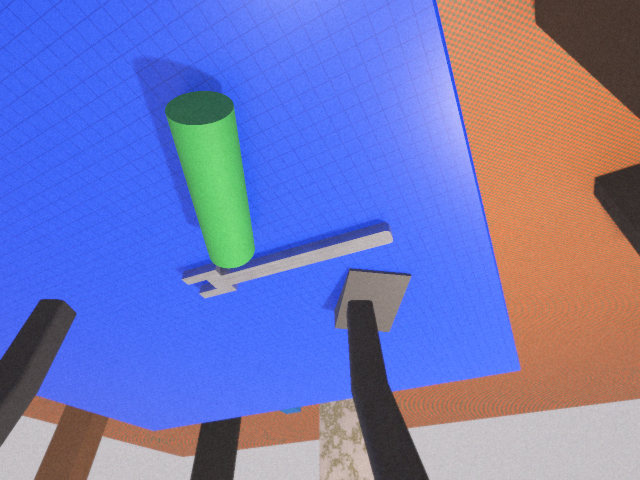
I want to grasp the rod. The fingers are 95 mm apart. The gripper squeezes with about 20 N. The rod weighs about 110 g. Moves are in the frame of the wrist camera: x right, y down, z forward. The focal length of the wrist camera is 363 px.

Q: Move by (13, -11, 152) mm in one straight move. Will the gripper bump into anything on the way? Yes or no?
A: Yes
